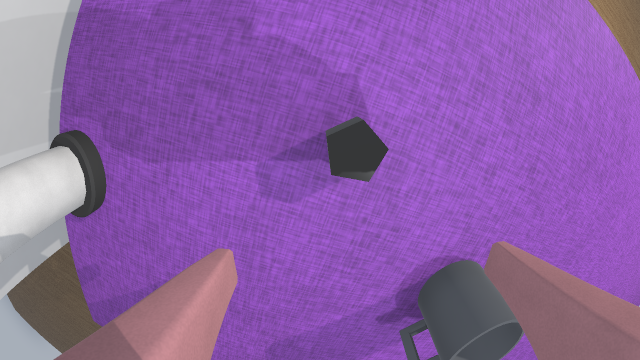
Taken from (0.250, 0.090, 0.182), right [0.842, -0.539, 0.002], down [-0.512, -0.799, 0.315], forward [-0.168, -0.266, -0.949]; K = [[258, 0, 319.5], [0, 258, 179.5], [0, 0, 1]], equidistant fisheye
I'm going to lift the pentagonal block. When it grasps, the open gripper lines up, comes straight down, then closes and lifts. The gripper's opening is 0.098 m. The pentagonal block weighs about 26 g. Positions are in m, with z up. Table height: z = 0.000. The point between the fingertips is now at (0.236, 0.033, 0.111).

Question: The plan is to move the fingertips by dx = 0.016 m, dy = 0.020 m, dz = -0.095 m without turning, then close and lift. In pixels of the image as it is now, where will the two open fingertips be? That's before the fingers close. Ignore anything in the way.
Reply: (278, 144) and (421, 147)

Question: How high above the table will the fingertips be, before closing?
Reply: 0.016 m

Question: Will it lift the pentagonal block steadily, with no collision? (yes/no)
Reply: yes
